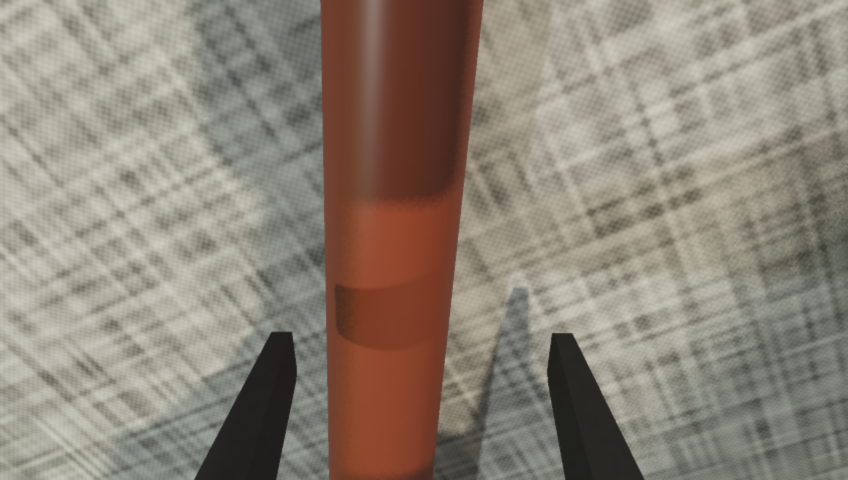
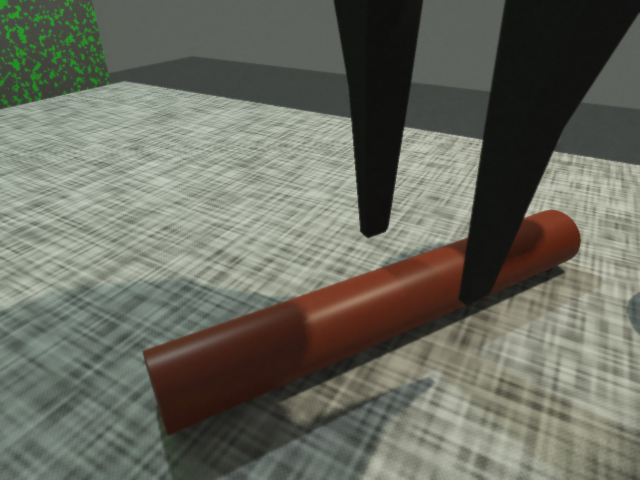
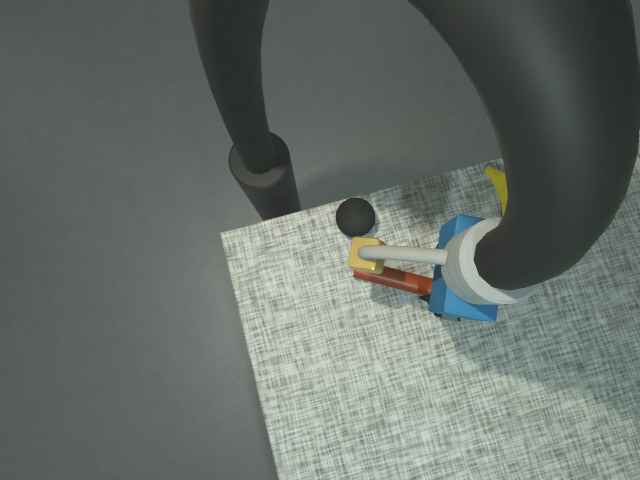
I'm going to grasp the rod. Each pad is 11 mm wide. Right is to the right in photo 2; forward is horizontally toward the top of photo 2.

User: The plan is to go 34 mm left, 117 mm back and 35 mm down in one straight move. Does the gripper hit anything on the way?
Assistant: Yes
